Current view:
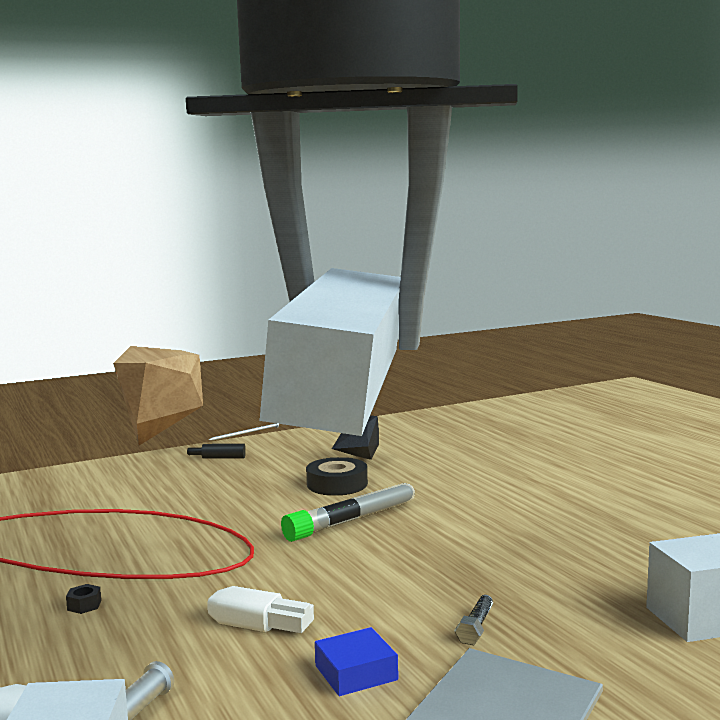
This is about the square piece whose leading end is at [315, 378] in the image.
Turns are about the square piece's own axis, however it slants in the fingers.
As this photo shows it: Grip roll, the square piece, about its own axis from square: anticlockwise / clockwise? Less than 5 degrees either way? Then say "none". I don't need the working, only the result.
clockwise

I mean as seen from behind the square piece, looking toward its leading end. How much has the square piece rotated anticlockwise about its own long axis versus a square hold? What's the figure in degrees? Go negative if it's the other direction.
8

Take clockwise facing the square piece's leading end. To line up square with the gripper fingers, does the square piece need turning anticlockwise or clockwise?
anticlockwise

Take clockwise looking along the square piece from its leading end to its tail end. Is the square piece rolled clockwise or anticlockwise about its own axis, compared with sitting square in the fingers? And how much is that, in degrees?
8 degrees clockwise
